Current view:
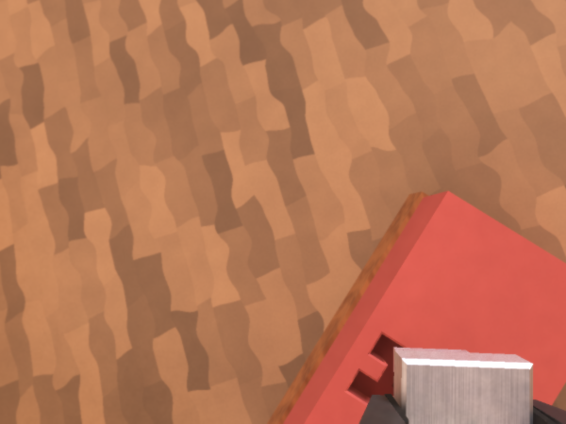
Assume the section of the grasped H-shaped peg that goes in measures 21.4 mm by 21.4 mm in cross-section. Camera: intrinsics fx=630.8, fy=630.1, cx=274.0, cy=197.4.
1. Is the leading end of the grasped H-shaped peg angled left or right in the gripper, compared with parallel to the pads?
right

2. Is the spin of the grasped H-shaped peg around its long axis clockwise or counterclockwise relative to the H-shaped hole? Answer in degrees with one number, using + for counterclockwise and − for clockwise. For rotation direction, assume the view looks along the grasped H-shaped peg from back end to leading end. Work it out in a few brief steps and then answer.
Across its leading end, its midline runs from (393, 383) to (465, 386)
Matched to the H-shaped hole, that would run from (398, 365) to (460, 404)
So it's rolled about 31° counterclockwise
Answer: 31

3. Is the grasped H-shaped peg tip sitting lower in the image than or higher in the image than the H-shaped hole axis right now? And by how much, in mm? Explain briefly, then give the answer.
Leading end at (429, 384), H-shaped hole at (393, 380)
Gap along the axis ≈ 20.3 mm
Pushed straight in, it lands at (415, 370)
Its miss has a component of 10.7 px up in the image
Scale that way ≈ 3.07 px/mm
Offset = 10.7 / 3.07 = 3.5 mm
Answer: higher, 3.5 mm

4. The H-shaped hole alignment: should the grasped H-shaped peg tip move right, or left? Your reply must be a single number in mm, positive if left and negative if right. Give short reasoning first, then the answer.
Leading end at (429, 384), H-shaped hole at (393, 380)
Gap along the axis ≈ 20.3 mm
Pushed straight in, it lands at (415, 370)
Its miss has a component of 22.2 px right
Scale that way ≈ 3.04 px/mm
Offset = 22.2 / 3.04 = 7.3 mm
Answer: 7.3

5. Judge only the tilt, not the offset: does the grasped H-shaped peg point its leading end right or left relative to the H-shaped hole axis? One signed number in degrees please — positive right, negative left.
1
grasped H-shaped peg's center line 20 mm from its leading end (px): (444, 401)
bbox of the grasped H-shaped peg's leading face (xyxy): [392, 347, 465, 423]
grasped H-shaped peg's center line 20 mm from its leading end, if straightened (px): (445, 403)
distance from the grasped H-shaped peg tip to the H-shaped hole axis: 8.1 mm
